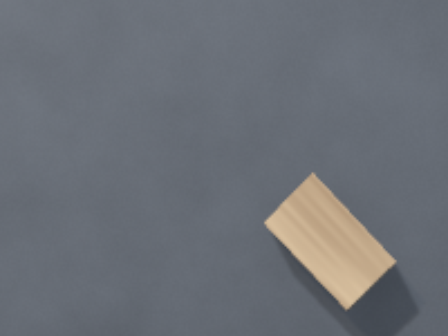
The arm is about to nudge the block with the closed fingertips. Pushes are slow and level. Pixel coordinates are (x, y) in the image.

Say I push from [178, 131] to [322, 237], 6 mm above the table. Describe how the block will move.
It slides along with almost no turn.
